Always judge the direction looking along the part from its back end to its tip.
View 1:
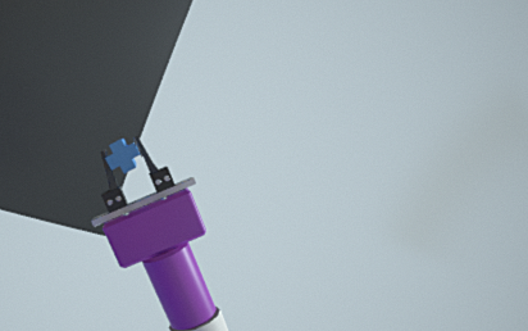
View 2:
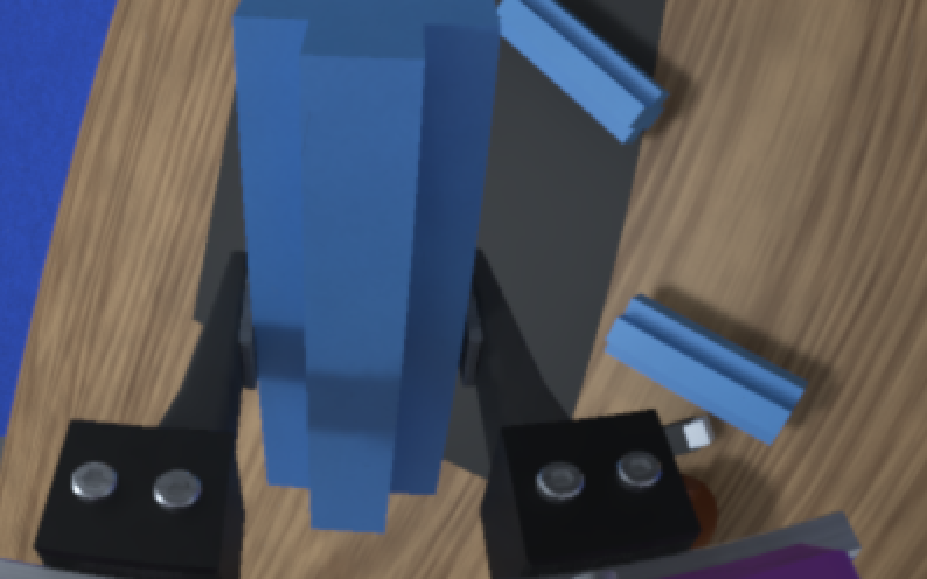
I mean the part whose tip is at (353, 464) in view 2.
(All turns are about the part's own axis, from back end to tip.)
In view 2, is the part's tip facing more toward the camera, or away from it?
Away
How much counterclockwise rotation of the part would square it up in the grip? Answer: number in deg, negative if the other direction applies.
5.3
